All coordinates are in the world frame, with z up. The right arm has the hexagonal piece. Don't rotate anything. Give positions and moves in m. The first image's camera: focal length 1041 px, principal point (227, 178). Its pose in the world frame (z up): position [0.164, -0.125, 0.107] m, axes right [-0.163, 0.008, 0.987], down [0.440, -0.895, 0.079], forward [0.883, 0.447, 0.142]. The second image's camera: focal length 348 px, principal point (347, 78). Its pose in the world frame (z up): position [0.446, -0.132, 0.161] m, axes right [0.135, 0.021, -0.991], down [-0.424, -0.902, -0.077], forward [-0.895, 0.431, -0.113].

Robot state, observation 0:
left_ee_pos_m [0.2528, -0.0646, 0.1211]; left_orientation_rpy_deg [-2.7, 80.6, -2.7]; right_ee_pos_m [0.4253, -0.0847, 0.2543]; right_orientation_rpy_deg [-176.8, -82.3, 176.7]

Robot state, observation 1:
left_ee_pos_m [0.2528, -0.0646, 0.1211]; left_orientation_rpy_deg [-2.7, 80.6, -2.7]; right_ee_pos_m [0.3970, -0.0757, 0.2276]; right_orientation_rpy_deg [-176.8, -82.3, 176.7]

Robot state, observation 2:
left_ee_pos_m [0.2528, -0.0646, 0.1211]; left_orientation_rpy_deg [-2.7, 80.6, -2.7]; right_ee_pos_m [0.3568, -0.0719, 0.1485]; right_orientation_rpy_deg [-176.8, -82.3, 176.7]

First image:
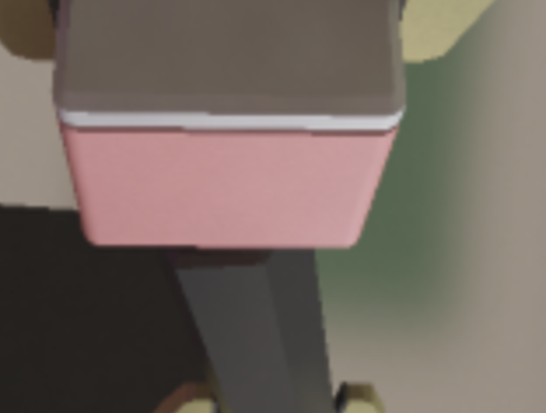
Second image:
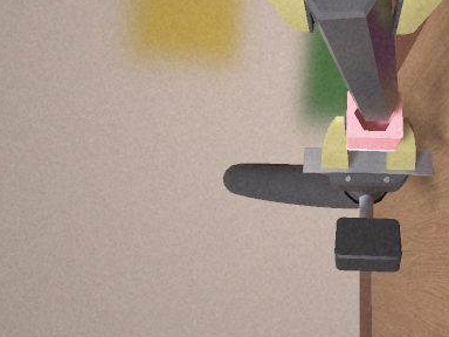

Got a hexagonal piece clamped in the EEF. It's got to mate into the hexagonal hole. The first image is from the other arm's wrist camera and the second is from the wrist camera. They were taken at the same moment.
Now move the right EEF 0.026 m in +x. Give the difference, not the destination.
[0.0260, 0.0000, 0.0000]
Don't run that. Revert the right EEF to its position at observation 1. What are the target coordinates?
[0.3970, -0.0757, 0.2276]
